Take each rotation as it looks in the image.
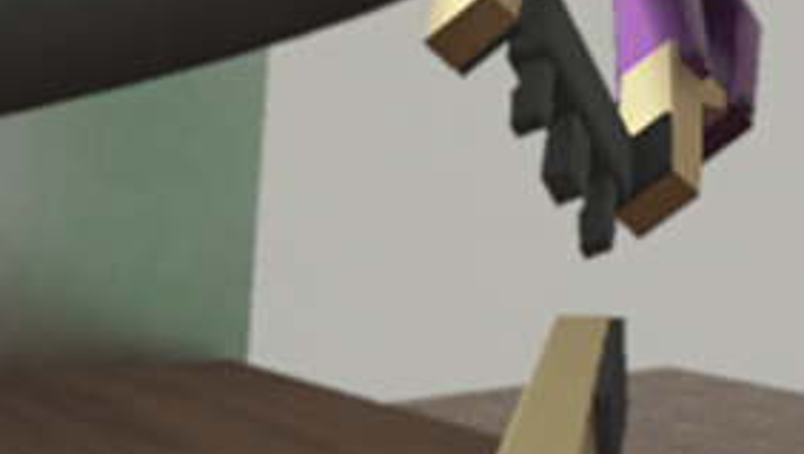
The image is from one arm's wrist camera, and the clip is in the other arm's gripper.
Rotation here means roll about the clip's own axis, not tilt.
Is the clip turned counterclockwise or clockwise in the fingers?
Clockwise
